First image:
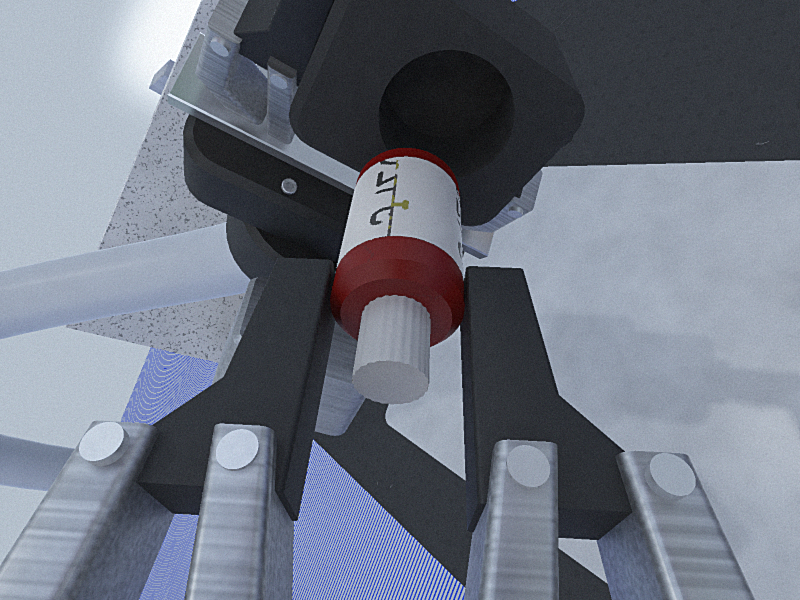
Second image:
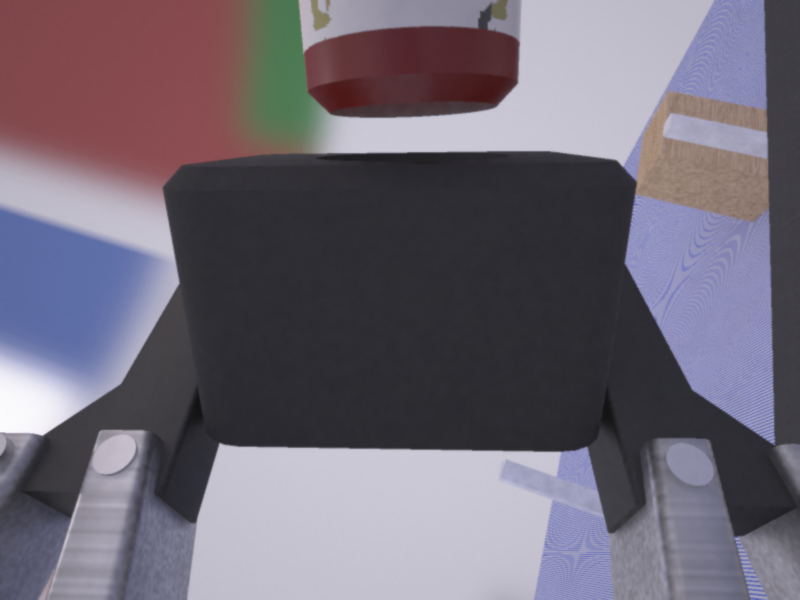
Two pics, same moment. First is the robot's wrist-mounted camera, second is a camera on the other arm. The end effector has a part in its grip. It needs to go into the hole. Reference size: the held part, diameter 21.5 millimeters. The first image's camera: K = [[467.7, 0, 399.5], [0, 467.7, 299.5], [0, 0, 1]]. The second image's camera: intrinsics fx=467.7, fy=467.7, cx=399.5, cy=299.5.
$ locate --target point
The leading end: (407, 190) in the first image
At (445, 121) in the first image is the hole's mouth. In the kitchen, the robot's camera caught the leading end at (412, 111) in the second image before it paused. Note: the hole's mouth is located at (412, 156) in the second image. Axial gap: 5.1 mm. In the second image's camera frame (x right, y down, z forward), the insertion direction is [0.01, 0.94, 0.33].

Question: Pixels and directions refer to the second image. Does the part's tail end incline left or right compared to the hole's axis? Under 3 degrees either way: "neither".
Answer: neither
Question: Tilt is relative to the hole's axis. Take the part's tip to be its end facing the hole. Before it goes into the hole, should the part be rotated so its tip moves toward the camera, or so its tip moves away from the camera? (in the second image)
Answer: It should be rotated so its tip moves away from the camera.
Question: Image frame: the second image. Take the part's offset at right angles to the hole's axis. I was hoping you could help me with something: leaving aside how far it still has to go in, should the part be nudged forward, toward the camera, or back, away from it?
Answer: back
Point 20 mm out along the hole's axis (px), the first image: (446, 180)
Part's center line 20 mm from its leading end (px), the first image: (402, 252)
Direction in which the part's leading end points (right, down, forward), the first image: [0.06, -0.72, 0.69]
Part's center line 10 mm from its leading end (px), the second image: (409, 2)
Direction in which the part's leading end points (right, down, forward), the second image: [0.04, 0.95, 0.30]
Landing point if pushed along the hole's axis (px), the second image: (412, 161)
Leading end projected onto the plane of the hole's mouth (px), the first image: (408, 176)
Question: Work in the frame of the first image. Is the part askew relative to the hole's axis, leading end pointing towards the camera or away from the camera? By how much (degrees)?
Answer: 3 degrees away
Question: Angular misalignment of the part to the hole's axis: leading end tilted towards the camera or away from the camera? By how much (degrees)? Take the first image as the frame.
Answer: 3 degrees away
